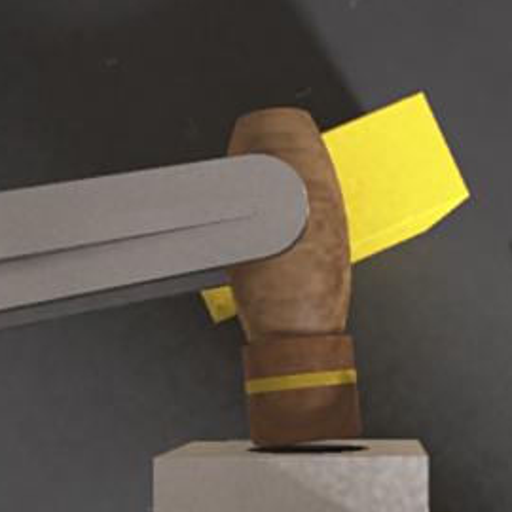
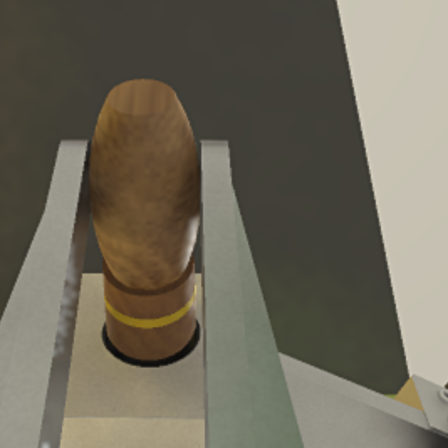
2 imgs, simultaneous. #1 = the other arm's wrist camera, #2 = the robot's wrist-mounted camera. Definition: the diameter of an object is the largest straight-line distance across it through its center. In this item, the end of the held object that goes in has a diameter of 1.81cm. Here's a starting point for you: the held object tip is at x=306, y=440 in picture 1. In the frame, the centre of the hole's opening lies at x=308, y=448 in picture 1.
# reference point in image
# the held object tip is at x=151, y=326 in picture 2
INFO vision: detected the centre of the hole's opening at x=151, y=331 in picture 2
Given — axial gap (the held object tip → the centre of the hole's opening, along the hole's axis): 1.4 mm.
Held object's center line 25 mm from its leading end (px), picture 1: x=291, y=289
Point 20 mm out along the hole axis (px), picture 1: x=306, y=326
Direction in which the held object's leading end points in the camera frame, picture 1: [0.11, 0.99, -0.07]
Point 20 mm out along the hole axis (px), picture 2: x=150, y=246
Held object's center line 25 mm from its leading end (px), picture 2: x=146, y=226
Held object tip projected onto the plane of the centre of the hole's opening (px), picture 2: x=151, y=332
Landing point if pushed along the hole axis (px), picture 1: x=306, y=448

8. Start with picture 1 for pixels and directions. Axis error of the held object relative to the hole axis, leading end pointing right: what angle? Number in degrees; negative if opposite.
5

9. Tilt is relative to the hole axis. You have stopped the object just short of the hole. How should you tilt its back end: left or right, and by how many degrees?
Right, 5°

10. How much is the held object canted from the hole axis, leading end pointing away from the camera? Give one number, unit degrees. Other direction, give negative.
-2

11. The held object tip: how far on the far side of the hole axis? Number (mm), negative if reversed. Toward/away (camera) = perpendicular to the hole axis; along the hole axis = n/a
0.0

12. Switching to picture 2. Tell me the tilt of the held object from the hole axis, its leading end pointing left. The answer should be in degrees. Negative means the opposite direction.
-1
